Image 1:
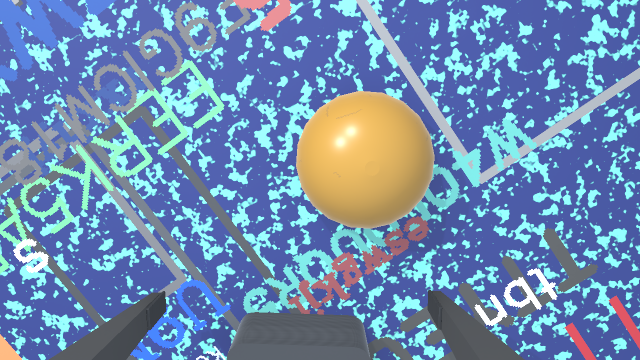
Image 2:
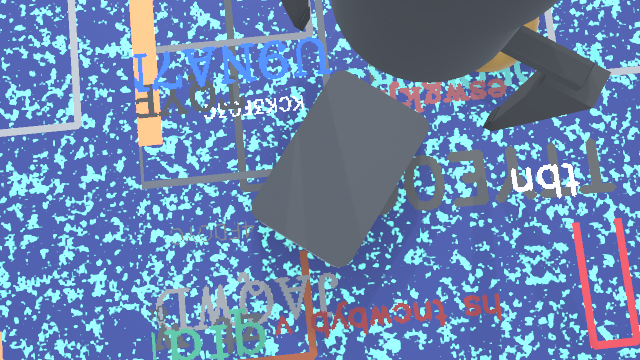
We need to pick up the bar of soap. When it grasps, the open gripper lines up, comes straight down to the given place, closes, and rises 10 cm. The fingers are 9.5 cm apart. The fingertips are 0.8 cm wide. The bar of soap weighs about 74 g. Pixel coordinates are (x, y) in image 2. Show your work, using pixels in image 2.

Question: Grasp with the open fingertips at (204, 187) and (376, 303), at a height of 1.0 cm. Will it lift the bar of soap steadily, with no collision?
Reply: Way in: clear.
The fingers overlap it by 1.3 cm from their tips.
They only catch its edge, so the first finger pushes it aside.
Answer: No.
